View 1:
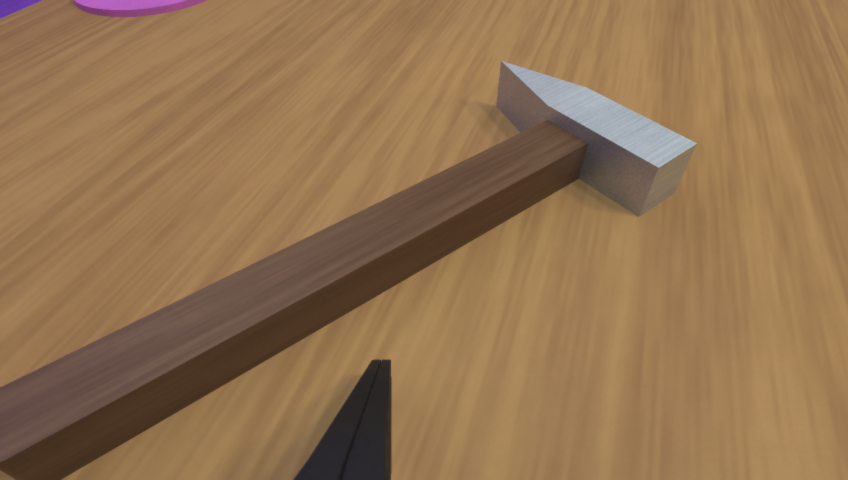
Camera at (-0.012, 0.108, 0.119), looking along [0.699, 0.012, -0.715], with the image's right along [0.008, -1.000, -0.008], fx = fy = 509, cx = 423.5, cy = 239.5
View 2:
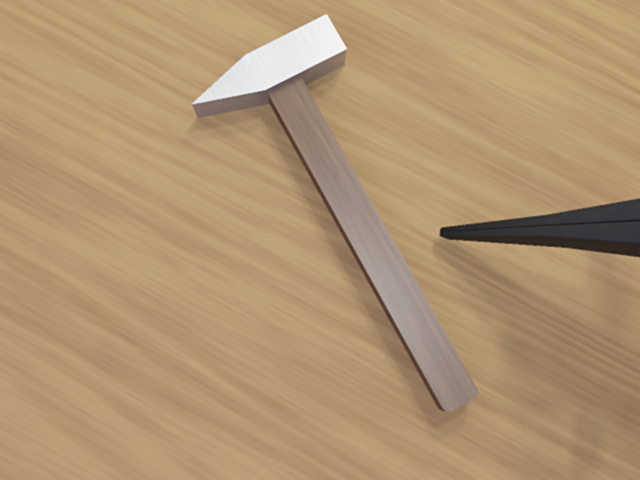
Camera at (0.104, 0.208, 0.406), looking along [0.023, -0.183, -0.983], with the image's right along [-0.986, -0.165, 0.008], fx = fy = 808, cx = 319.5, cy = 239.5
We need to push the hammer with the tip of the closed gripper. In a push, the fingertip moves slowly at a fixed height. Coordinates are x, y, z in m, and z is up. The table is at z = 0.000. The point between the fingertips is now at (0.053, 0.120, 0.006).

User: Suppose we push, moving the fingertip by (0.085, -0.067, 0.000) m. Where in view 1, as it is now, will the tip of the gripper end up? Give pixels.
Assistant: (580, 163)

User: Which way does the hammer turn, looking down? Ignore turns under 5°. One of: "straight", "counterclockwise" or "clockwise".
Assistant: straight

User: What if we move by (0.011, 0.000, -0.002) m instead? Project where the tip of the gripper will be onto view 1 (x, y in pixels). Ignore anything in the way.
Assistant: (385, 338)
